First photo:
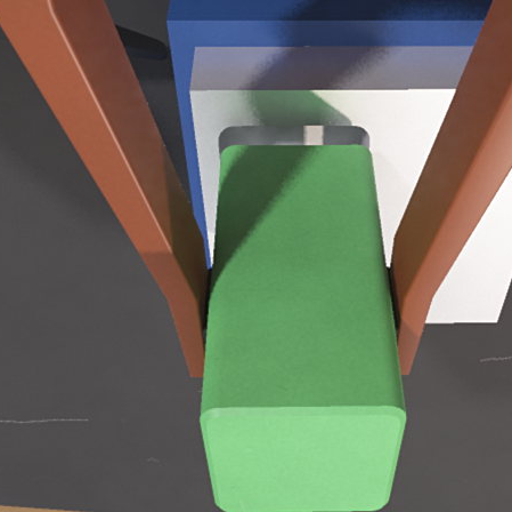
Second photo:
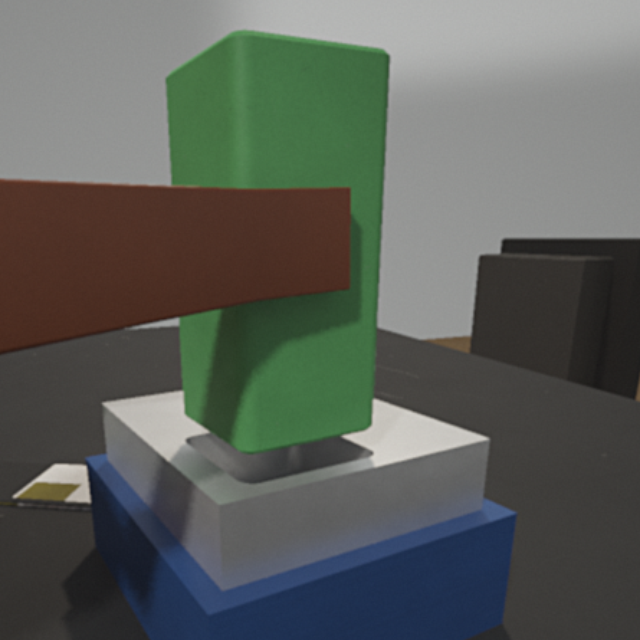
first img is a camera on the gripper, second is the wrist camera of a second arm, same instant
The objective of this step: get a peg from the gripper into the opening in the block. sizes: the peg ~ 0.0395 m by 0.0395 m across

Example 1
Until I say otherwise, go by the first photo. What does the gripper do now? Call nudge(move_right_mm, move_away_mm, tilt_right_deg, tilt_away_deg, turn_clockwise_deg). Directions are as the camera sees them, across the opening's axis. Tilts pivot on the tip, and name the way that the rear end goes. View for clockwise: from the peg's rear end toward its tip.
nudge(-0.5, 0.0, 0, 0, 0)
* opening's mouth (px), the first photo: (294, 192)
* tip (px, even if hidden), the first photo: (296, 206)
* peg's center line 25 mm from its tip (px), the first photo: (298, 268)
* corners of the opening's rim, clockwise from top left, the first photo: (216, 126), (371, 125), (360, 247), (228, 248)
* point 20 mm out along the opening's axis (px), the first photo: (295, 238)
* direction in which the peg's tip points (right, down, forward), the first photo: [-0.02, -0.82, 0.58]
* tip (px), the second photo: (274, 422)
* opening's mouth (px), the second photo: (275, 445)
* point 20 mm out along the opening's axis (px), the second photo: (275, 375)
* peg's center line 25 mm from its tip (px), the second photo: (273, 330)
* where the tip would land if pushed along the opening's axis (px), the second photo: (274, 445)
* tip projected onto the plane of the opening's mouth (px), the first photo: (296, 191)
